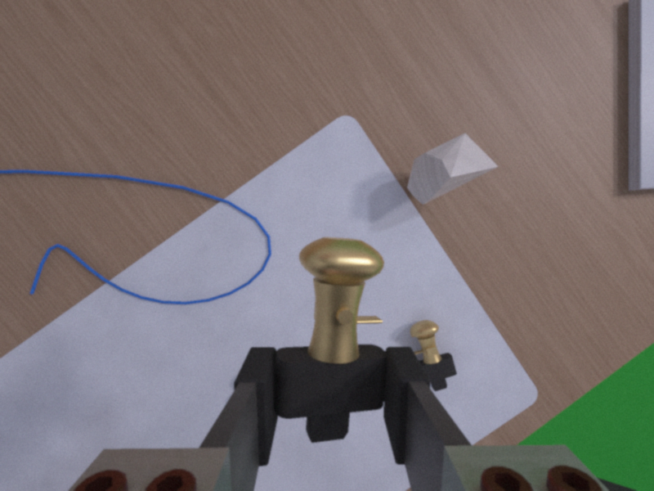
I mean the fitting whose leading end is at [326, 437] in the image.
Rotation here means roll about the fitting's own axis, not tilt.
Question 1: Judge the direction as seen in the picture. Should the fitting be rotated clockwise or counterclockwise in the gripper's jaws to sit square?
Clockwise

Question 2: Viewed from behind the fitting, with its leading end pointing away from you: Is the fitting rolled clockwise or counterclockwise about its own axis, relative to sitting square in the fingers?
Counterclockwise
